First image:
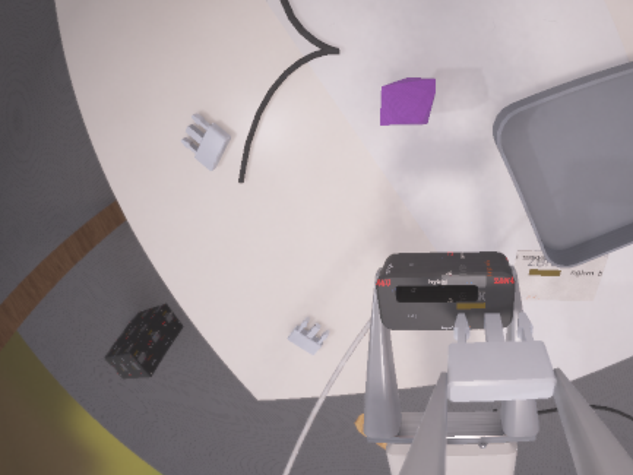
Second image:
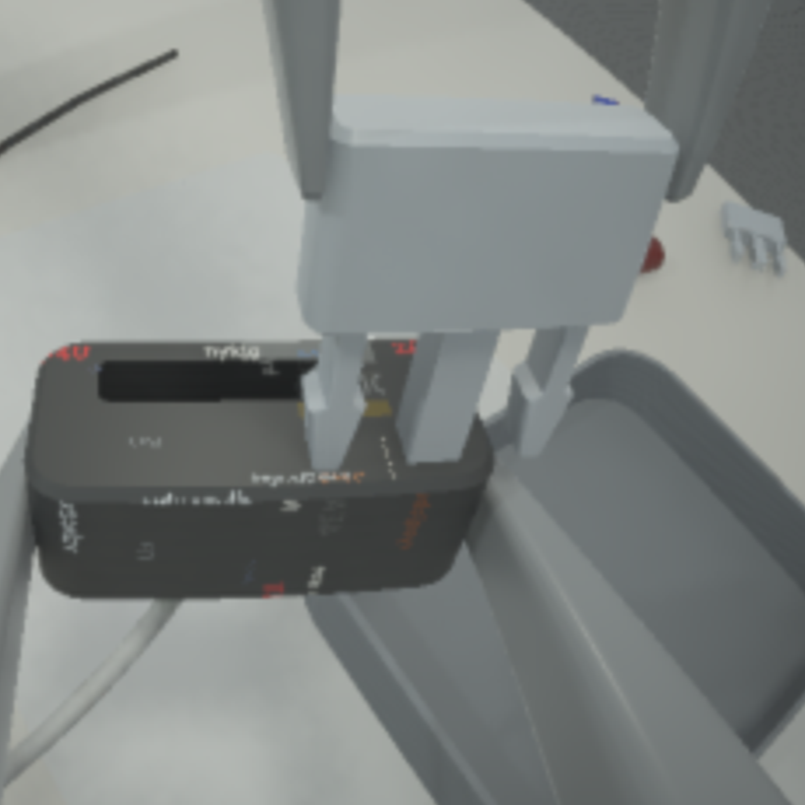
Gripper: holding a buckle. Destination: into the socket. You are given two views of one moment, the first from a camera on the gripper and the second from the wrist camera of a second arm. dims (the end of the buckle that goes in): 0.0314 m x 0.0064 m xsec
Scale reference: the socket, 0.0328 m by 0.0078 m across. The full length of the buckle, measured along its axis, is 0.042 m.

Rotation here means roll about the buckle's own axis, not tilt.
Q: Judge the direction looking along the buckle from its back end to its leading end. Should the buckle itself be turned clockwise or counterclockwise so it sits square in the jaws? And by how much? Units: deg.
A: 0.0°
